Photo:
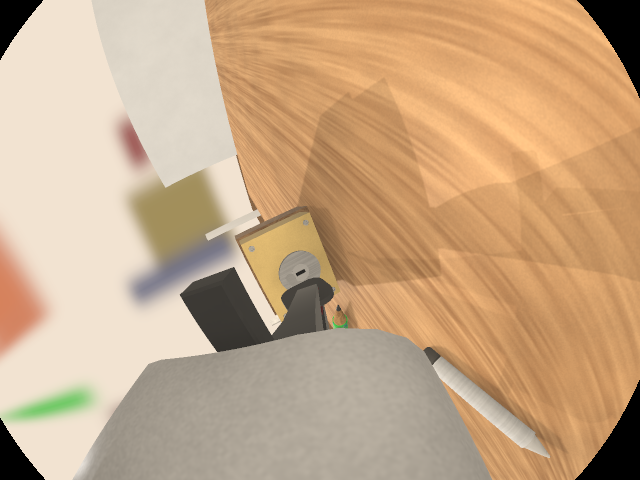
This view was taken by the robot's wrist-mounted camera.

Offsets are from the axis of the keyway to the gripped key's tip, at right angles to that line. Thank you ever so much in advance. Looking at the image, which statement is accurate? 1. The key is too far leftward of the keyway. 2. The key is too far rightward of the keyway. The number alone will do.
1

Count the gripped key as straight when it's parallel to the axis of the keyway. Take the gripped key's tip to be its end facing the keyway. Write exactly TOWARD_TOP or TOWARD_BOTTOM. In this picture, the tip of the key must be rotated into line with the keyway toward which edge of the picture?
TOWARD_BOTTOM

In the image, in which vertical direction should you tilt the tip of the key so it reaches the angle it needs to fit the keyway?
Down

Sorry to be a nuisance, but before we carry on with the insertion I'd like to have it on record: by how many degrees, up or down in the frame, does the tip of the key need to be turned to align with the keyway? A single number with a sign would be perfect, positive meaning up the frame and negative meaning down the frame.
-3°
